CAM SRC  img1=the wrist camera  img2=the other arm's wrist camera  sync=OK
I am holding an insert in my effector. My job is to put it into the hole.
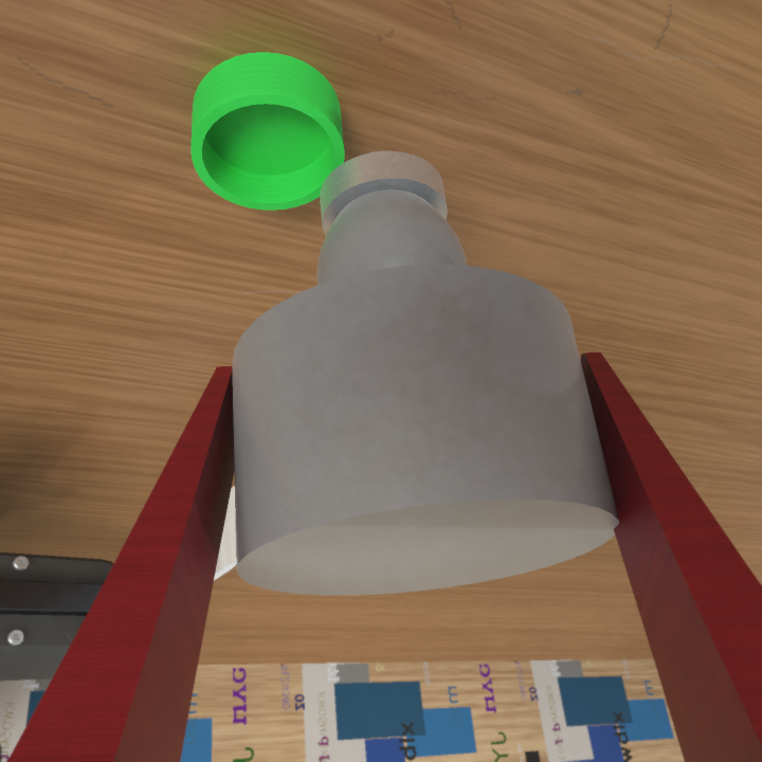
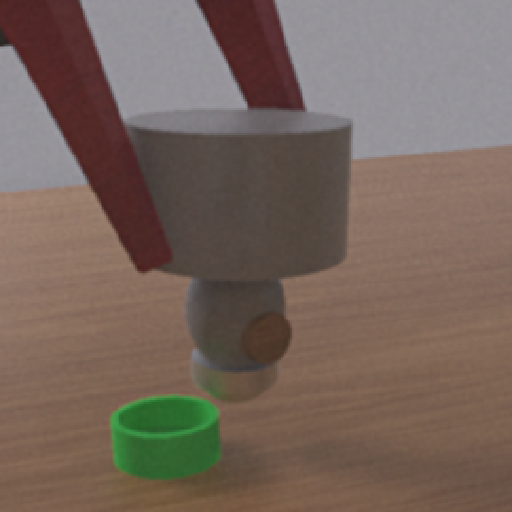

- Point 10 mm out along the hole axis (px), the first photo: [270, 196]

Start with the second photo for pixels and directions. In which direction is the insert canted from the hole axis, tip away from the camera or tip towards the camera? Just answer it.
Away
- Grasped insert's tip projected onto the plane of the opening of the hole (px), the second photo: [234, 397]

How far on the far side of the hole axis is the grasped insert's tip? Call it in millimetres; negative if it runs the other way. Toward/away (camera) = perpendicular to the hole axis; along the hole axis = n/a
9.7

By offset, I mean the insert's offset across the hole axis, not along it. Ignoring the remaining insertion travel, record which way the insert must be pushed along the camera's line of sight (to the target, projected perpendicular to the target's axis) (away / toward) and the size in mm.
Toward, 9.7 mm
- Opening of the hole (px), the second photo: [164, 415]
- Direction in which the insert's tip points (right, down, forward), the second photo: [0.00, 0.97, 0.25]
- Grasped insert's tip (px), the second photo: [234, 392]
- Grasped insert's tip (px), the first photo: [379, 175]
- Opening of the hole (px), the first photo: [269, 157]

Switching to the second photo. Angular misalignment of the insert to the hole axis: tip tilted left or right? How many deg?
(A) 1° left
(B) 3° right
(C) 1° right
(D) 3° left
D

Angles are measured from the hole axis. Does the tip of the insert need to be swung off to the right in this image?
Yes.
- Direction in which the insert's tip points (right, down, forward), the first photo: [-0.10, -0.90, 0.43]
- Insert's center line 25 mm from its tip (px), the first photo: [392, 282]
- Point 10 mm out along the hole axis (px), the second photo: [162, 379]
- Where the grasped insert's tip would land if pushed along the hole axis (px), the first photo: [378, 169]
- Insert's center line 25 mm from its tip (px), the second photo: [235, 306]
